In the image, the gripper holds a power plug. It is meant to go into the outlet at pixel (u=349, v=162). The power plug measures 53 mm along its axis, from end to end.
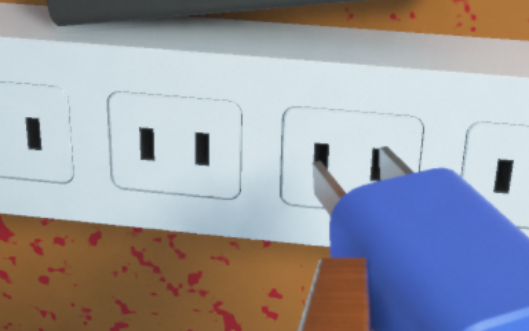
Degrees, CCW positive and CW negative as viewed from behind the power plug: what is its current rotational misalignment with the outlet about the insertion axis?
6°
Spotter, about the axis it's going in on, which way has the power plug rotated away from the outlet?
Counterclockwise
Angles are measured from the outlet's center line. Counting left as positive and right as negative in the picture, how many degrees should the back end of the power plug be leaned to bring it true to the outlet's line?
26°
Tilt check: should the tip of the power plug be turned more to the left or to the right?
right
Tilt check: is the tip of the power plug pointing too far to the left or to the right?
left
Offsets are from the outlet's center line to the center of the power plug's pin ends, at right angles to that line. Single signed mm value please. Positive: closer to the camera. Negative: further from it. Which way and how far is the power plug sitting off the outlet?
14.0
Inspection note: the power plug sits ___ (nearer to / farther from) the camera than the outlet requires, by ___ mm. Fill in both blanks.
Nearer to, 14.0 mm
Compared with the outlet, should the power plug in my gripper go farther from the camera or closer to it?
It should go farther from the camera.
